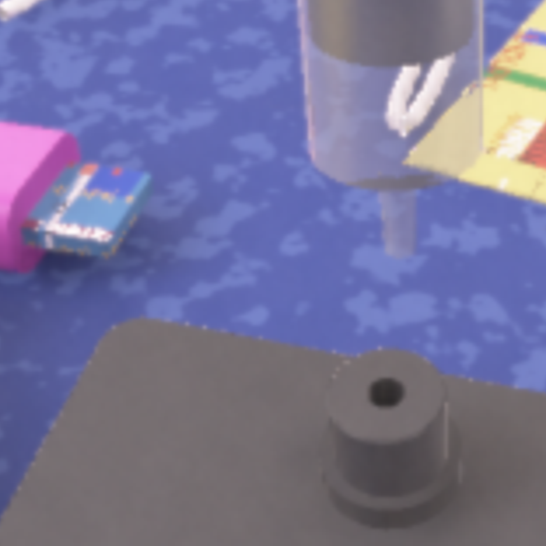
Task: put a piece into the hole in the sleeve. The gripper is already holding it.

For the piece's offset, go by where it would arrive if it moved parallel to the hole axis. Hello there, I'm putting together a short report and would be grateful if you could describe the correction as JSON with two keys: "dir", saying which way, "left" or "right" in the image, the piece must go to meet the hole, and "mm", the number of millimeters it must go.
{"dir": "left", "mm": 3}

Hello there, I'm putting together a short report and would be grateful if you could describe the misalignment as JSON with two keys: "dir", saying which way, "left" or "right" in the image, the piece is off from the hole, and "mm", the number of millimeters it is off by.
{"dir": "right", "mm": 3}

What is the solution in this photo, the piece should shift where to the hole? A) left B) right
A

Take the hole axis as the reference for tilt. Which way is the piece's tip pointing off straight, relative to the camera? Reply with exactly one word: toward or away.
toward

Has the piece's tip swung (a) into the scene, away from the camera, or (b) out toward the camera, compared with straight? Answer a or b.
b

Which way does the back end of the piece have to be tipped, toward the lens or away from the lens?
Toward the lens

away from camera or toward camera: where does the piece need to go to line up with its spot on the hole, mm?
toward camera, 3 mm

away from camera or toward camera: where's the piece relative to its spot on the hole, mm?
away from camera, 3 mm

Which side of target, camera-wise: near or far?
Far.
